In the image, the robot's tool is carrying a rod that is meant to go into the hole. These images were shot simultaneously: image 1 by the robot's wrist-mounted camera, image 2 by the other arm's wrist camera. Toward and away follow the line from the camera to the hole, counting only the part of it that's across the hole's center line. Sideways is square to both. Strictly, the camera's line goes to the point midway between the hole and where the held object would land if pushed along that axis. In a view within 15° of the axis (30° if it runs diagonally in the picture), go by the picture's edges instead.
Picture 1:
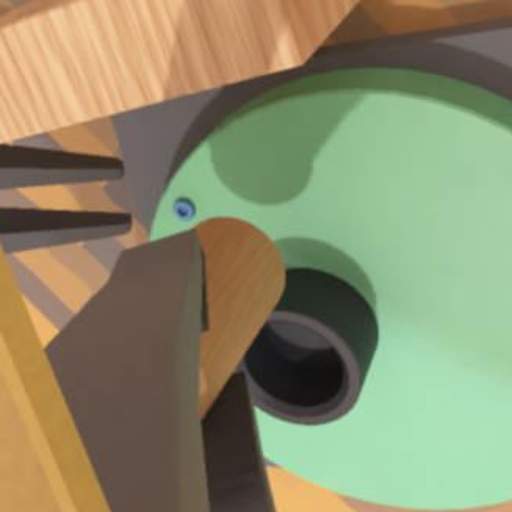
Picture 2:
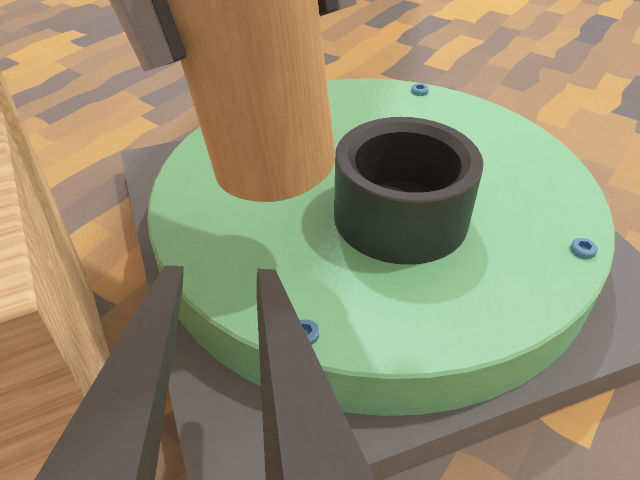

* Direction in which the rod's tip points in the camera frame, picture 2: [0.11, 0.72, 0.68]
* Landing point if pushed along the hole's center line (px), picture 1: (243, 250)
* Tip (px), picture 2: (275, 167)
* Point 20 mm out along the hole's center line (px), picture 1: (266, 419)
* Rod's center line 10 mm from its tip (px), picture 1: (218, 284)
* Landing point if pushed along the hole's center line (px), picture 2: (277, 195)
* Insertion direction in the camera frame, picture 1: [0.39, -0.47, 0.79]
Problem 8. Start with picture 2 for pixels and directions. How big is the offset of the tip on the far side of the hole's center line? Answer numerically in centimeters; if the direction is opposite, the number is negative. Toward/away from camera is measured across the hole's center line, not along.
-1.9
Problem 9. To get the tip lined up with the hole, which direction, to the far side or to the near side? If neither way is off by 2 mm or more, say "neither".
Far side
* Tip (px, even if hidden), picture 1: (232, 266)
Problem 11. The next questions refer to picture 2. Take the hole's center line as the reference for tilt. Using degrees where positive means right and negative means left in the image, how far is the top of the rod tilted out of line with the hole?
-6°
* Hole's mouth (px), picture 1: (290, 370)
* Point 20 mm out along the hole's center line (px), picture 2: (417, 83)
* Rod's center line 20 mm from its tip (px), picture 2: (259, 87)
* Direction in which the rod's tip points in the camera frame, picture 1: [0.38, -0.37, 0.85]
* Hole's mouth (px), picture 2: (408, 154)
